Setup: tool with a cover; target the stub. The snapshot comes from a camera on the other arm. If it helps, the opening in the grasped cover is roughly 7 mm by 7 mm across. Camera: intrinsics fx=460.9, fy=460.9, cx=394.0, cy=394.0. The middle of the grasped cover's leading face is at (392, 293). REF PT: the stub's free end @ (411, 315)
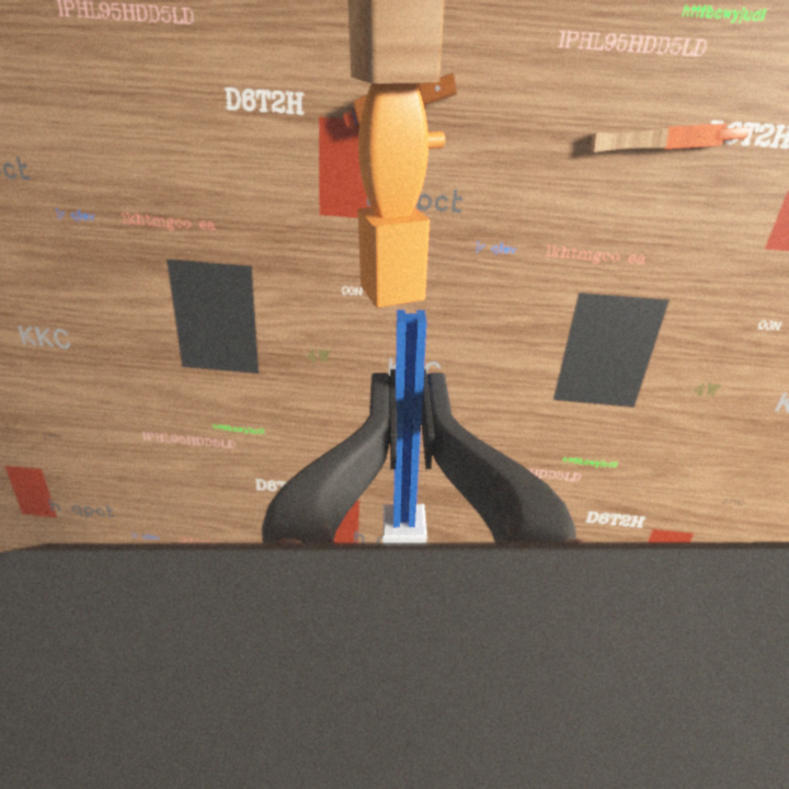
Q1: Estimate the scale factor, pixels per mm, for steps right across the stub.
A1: 4.5
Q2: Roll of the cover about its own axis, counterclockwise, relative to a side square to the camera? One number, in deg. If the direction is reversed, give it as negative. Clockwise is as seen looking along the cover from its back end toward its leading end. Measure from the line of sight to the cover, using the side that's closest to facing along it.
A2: 20.3
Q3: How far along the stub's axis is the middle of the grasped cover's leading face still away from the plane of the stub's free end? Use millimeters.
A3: 6 mm
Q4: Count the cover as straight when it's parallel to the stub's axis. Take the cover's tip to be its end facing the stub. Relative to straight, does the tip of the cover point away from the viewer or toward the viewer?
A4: away
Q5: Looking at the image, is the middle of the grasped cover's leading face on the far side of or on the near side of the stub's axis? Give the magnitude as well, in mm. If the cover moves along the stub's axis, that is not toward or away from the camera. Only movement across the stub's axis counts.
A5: near side, 2 mm
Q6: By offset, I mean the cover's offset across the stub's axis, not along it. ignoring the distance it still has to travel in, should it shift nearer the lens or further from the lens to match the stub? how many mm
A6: further from the lens, 2 mm
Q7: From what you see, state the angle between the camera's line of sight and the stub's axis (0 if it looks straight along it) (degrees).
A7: 65.5 degrees
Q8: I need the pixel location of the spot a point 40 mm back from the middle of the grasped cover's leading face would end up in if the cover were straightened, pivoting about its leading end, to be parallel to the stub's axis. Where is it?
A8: (394, 59)
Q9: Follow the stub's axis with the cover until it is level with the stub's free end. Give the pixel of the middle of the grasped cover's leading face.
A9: (391, 318)
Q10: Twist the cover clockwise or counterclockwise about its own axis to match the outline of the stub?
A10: clockwise
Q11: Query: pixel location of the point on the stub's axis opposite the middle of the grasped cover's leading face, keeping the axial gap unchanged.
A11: (412, 290)
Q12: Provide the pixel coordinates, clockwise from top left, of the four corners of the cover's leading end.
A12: (359, 286), (406, 279), (426, 300), (375, 309)
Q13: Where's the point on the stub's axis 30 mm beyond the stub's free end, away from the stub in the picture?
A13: (416, 166)
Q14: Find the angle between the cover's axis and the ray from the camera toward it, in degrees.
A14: 63.7 degrees
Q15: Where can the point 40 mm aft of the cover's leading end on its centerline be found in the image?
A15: (394, 59)
